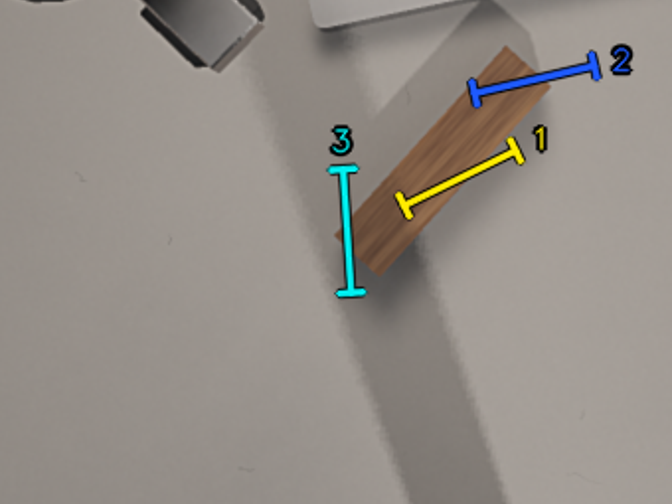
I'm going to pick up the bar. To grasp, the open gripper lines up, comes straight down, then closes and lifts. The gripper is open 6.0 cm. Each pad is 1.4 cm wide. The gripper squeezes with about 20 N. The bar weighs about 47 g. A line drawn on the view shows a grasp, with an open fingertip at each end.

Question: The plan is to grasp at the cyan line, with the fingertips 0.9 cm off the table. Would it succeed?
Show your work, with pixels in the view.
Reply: Open fingertips: (343, 169) and (351, 292)
Way in: clear.
The fingers overlap it by 1.3 cm from their tips.
They meet a corner or a slope.
That's too steep for friction to hold.
Answer: No
